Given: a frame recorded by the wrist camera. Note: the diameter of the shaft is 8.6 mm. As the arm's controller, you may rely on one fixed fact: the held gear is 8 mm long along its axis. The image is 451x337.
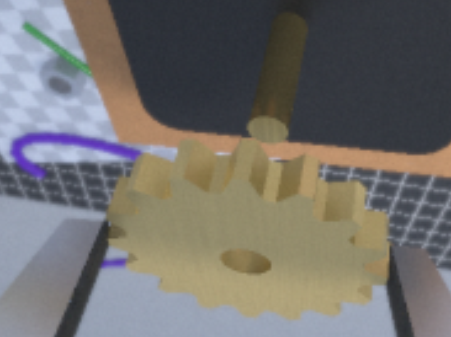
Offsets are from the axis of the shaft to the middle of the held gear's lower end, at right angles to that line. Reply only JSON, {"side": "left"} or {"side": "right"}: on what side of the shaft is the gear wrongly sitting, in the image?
{"side": "right"}
